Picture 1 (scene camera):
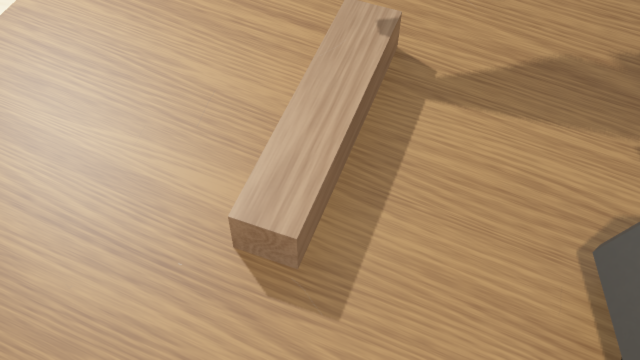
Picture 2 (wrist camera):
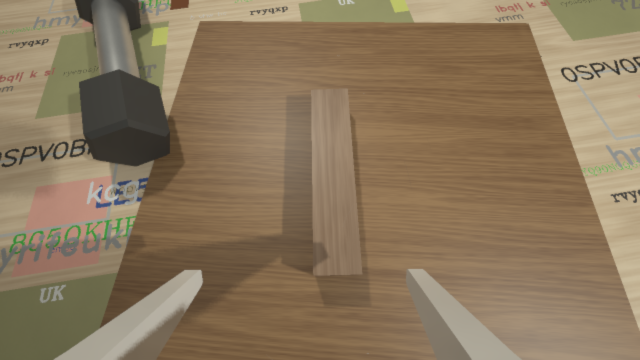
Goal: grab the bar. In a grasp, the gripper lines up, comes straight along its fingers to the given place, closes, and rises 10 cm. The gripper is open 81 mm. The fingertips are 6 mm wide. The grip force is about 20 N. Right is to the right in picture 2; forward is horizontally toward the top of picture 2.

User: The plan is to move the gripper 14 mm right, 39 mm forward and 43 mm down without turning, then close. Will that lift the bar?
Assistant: Yes.
